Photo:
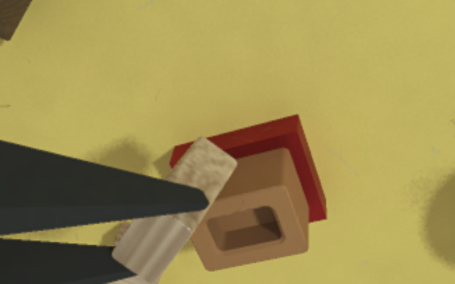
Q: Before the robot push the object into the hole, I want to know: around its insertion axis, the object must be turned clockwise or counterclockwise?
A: Clockwise
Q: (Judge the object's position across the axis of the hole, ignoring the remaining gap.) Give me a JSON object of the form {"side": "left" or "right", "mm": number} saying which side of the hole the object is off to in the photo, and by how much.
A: {"side": "left", "mm": 13.1}
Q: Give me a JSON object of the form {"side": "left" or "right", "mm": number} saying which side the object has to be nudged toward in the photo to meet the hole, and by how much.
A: {"side": "right", "mm": 13.1}
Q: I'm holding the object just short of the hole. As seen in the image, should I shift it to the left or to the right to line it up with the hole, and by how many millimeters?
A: To the right, 13.1 mm
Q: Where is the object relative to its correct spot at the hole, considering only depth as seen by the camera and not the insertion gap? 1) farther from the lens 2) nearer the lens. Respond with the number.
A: 2
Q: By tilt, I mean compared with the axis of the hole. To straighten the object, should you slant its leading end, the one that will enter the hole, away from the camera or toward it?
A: toward
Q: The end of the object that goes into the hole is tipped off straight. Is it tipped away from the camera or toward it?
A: away
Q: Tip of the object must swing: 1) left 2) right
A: 1
